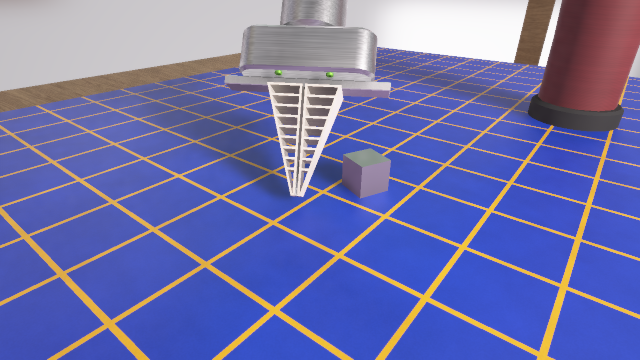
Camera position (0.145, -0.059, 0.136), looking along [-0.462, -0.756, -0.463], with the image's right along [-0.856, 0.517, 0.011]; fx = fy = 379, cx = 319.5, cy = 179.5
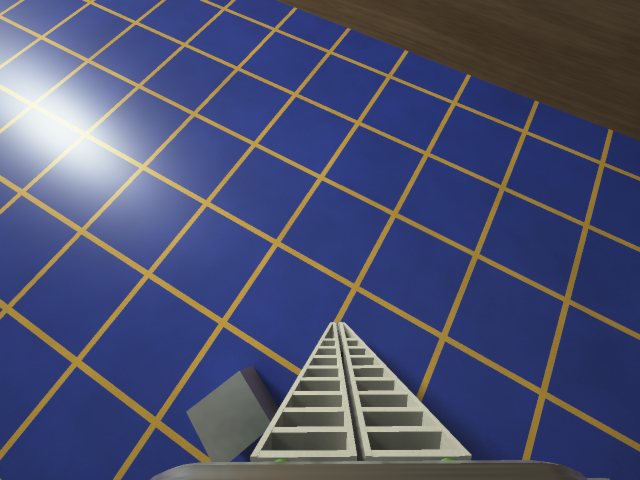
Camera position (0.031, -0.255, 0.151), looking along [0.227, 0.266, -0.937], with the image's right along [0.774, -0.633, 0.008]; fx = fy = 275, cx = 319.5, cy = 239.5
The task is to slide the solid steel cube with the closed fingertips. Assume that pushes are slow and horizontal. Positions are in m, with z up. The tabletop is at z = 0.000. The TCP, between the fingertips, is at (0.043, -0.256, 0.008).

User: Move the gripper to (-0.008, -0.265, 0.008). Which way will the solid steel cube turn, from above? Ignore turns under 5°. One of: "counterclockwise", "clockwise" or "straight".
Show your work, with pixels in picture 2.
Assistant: The push goes from (337, 329) to (264, 421).
In picture 2, it goes mostly down.
The center of mass is at (237, 411).
The push's line passes right of the center of mass.
Pushing down, right of the center of mass, turns it clockwise.
Answer: clockwise

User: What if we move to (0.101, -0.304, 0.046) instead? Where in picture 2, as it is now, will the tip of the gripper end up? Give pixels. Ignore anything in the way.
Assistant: (550, 326)

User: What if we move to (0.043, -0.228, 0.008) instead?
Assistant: (302, 285)
